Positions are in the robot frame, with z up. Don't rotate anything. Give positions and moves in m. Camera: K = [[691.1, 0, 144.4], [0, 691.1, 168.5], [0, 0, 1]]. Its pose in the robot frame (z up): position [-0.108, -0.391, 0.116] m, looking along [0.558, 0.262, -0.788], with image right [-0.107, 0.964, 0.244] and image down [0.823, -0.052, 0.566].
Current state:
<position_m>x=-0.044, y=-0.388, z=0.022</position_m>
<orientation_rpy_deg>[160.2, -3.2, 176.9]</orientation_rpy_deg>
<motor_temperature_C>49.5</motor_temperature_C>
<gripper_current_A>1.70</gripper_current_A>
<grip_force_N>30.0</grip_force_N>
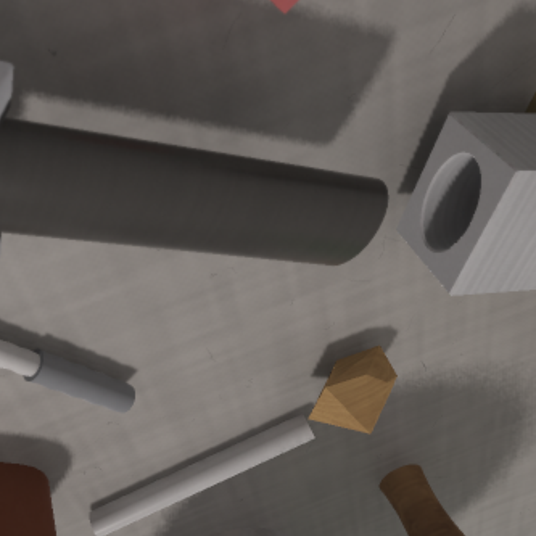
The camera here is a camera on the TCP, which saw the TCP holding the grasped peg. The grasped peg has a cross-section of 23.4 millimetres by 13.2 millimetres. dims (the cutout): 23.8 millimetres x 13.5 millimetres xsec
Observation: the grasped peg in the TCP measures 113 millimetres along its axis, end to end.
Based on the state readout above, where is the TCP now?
x=-0.044, y=-0.388, z=0.022
